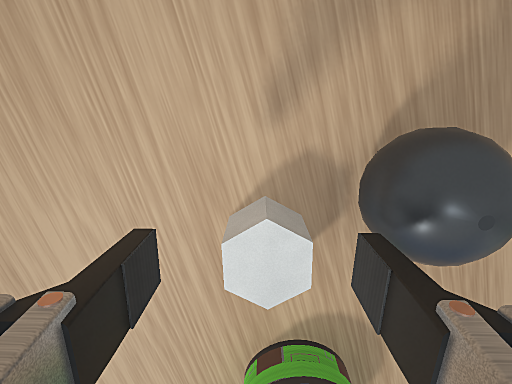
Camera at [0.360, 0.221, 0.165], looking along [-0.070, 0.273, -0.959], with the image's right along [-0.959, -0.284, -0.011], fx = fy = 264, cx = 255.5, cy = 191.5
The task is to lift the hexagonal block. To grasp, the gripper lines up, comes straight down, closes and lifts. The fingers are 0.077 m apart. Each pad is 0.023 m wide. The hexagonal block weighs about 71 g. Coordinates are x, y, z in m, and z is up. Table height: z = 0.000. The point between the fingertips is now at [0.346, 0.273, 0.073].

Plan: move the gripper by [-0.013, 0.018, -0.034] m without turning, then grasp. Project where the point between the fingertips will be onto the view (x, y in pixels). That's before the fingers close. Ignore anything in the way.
[270, 259]

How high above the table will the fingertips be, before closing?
0.039 m

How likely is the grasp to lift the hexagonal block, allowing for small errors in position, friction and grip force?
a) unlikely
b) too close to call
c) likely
b

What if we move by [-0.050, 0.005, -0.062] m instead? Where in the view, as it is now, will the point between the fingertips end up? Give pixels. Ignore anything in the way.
[330, 233]
